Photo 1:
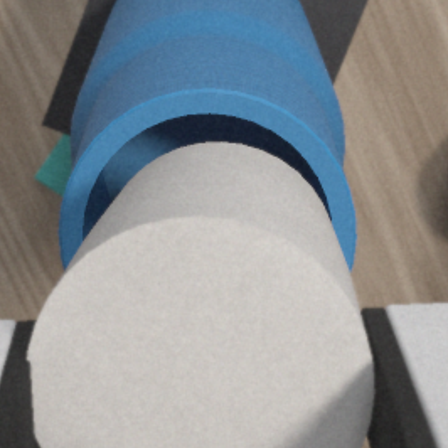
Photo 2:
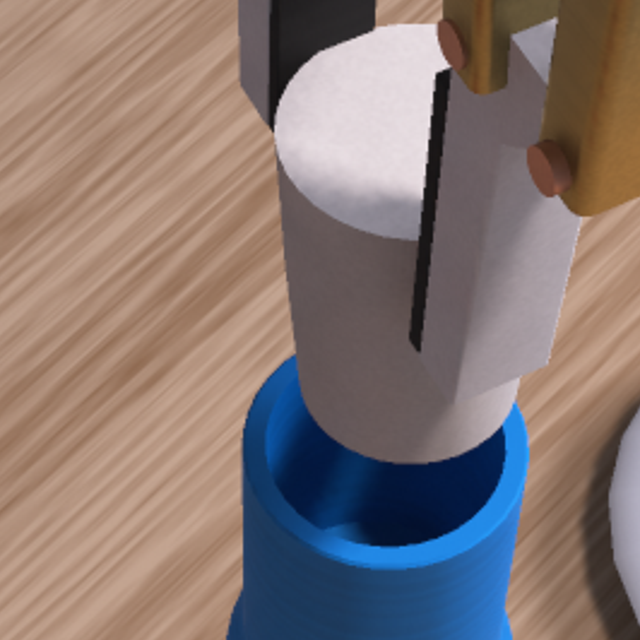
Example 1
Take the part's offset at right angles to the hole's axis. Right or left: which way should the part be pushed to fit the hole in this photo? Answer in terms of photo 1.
It should be pushed to the left.
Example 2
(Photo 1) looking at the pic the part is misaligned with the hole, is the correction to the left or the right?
to the left
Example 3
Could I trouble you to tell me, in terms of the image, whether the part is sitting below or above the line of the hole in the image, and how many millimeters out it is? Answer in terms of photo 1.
Above, 2 mm
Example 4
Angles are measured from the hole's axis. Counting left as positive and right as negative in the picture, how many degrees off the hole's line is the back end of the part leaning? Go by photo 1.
3°
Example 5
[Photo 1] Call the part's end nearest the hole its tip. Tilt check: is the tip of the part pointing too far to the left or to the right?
right
